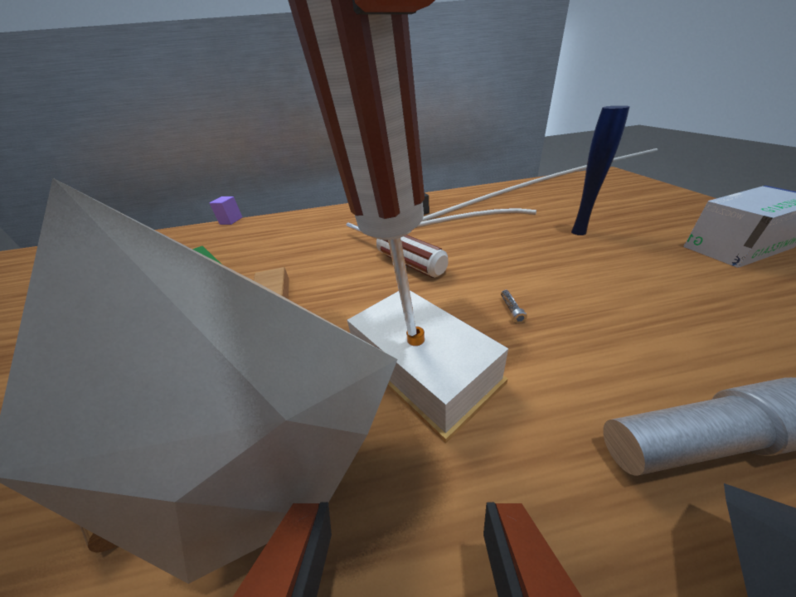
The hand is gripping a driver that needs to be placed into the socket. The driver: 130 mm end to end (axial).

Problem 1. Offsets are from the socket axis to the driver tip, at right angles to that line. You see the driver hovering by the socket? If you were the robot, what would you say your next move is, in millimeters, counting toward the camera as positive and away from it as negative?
-2 mm
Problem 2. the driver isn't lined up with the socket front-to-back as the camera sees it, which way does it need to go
back, away from the camera
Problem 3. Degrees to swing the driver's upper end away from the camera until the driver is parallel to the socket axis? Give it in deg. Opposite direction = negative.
9
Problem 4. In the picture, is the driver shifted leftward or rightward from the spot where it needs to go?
It's shifted leftward.
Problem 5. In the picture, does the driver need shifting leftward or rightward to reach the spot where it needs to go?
It needs shifting rightward.
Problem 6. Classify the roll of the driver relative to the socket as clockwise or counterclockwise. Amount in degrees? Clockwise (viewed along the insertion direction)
Unclear from this view: probably between 32 degrees clockwise and 4 degrees counterclockwise. A closer look or another angle would help.
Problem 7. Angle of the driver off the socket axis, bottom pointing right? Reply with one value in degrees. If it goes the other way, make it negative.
4
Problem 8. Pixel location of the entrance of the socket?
(415, 331)
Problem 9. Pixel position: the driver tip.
(412, 332)
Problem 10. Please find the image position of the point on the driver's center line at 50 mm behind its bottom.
(396, 247)
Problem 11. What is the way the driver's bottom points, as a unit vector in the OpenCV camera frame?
[0.13, 0.67, 0.73]
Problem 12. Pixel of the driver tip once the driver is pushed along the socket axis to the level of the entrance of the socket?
(412, 334)
